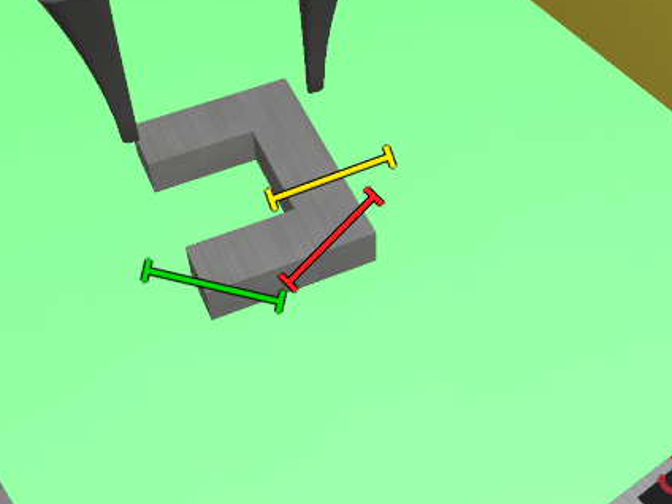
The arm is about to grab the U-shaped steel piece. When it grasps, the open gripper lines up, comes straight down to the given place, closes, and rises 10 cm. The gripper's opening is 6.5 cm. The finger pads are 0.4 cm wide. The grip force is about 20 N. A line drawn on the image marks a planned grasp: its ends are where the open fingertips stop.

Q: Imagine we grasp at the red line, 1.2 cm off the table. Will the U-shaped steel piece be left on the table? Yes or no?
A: Yes
